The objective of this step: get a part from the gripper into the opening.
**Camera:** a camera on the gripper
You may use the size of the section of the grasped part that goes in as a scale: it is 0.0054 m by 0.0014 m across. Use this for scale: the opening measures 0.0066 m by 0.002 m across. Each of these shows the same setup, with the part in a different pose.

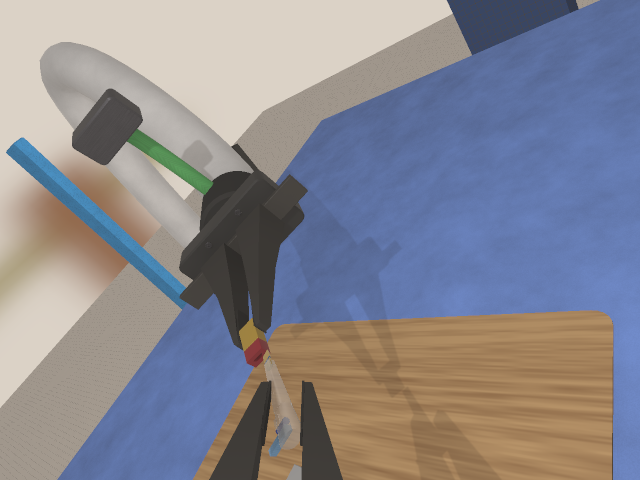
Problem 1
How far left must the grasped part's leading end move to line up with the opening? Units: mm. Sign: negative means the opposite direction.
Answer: 4
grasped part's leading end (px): (266, 353)
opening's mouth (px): (258, 357)

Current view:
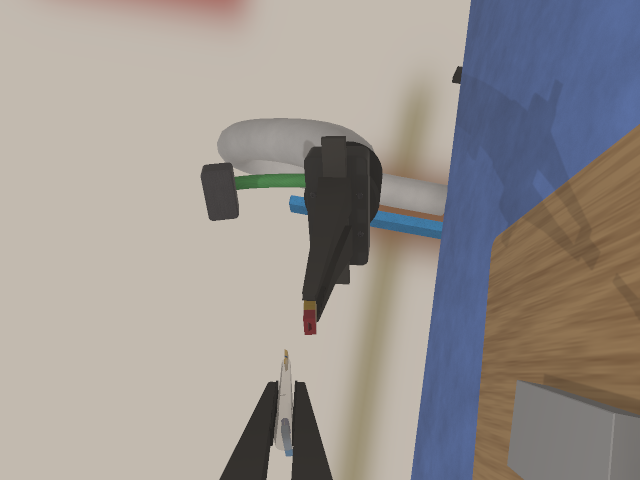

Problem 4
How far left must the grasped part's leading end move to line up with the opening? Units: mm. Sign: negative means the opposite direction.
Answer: -11
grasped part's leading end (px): (286, 353)
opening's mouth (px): (309, 326)
